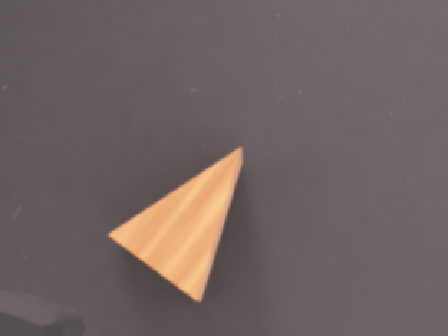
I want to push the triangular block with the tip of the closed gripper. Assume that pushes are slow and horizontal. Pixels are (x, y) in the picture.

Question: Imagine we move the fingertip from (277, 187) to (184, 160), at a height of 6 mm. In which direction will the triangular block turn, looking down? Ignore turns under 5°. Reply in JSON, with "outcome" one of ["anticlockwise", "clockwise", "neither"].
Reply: {"outcome": "anticlockwise"}
